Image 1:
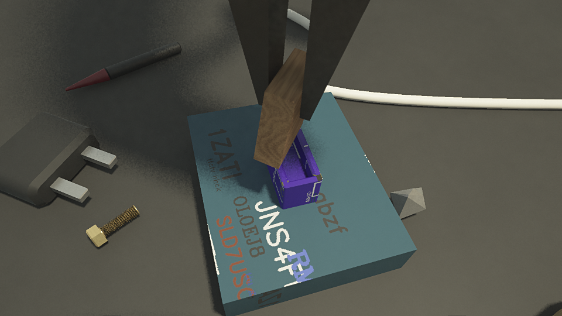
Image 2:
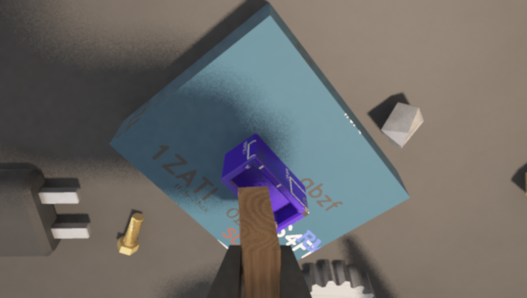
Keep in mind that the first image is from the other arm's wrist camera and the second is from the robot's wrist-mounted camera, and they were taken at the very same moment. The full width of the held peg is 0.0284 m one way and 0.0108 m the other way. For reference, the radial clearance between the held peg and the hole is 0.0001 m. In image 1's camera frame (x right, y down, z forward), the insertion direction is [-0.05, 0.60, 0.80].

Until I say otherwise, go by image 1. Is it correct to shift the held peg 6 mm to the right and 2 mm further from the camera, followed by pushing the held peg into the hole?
Not yet. Tilt the held peg's back end 6° to the left and 2° nearer to the camera, pivoting on its leading end. Turn it 38° anticlockwise, as seen from its back end. Then make that move, and slide it straight in.

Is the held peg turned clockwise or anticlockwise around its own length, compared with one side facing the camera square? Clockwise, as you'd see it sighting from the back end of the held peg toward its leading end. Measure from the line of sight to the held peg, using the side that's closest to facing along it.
Clockwise
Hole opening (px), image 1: (291, 151)
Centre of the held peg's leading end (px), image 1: (279, 140)
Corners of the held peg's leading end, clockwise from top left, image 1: (279, 114), (302, 124), (278, 169), (253, 158)
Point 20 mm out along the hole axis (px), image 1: (295, 120)
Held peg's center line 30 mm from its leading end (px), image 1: (292, 84)
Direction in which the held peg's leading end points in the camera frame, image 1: [-0.16, 0.61, 0.77]
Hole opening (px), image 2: (266, 197)
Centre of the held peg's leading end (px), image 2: (253, 219)
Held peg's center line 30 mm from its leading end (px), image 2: (260, 276)
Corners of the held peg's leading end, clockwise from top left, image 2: (237, 187), (267, 186), (267, 248), (240, 249)
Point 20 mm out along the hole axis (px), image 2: (266, 232)
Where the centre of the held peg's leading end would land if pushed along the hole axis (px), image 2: (253, 204)
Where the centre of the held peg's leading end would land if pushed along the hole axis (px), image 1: (278, 153)

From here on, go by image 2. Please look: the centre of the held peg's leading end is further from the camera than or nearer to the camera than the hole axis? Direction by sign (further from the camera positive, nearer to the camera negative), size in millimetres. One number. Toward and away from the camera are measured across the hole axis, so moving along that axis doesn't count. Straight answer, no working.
3

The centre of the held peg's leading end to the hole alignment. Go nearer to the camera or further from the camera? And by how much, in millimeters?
Nearer, 3 mm
